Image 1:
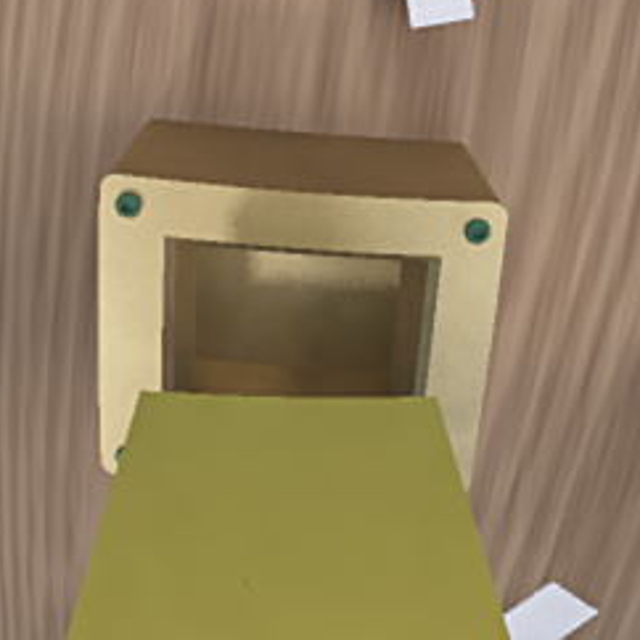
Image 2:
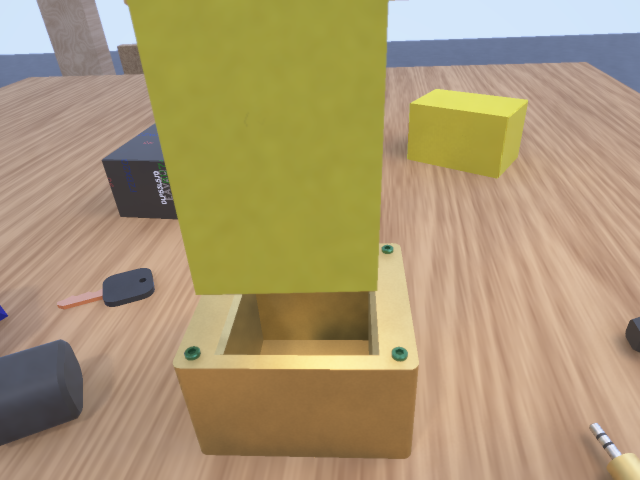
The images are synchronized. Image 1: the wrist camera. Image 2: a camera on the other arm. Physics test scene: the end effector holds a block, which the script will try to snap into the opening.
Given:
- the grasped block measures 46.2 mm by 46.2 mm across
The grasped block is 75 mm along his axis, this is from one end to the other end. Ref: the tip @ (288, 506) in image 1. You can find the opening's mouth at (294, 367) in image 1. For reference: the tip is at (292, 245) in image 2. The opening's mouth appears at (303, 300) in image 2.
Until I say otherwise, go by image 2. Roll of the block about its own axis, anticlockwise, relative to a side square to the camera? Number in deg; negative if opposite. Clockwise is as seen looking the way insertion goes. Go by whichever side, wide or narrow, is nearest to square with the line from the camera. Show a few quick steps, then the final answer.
Across its tip, its midline runs from (217, 247) to (367, 243)
Square to the camera, that would run from (216, 251) to (366, 239)
So it's rolled about 6° clockwise
Answer: -6
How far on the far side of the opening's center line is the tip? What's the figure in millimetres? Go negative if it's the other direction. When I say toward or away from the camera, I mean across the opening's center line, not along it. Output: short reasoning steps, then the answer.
Image 2: tip at (292, 245), opening at (303, 300)
Image 1: tip at (288, 506), opening at (294, 367)
Let g be the gap along the axis, d the offset away from image 2's camera, and s the offset to the right in image 2
s ≈ -1.8 mm
In image 2 it looks 16.6 mm out along the axis: 0.77 g + 0.64 d = 16.6
In image 1 it looks 24.6 mm out along the axis: 0.49 g - 0.87 d - 0.12 s = 24.6
Solving: g = 30.6 mm, d = -10.8 mm
Answer: -10.8
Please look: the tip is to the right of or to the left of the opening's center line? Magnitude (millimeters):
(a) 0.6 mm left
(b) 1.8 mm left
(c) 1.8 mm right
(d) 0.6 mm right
b
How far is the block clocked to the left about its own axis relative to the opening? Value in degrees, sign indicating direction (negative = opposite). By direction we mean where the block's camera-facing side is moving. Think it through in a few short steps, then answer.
Across its tip, its midline runs from (217, 247) to (367, 243)
Matched to the opening, that would run from (218, 245) to (367, 245)
So it's rolled about 3° to the right
Answer: -3
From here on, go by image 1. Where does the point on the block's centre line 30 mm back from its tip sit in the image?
(289, 627)
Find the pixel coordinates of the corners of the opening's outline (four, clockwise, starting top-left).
(174, 246), (430, 265), (406, 469), (170, 453)
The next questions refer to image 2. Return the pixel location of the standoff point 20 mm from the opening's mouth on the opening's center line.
(298, 254)
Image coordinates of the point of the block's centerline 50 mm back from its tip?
(277, 70)
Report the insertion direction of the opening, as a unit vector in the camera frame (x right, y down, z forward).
[0.05, 0.84, 0.53]
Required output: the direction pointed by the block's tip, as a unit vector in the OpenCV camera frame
[0.03, 0.84, 0.54]
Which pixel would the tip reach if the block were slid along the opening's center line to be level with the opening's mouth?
(300, 322)
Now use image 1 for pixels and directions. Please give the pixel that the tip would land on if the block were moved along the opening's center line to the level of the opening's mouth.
(291, 414)
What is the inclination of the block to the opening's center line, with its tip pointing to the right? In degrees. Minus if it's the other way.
-1
